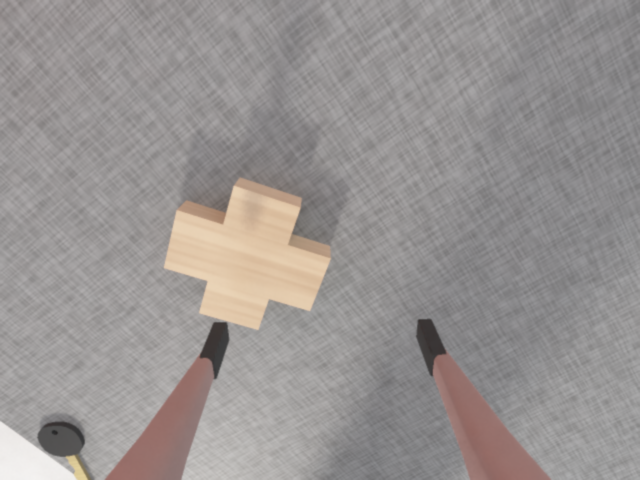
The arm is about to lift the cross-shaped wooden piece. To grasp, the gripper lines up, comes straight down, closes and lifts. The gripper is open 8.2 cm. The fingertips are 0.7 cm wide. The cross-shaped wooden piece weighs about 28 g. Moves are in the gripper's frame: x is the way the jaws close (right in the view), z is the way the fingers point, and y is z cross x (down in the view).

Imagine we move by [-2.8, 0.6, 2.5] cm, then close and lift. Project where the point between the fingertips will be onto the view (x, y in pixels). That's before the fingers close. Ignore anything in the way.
[266, 311]

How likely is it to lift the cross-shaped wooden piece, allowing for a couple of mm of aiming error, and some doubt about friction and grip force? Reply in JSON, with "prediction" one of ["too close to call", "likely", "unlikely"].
{"prediction": "likely"}
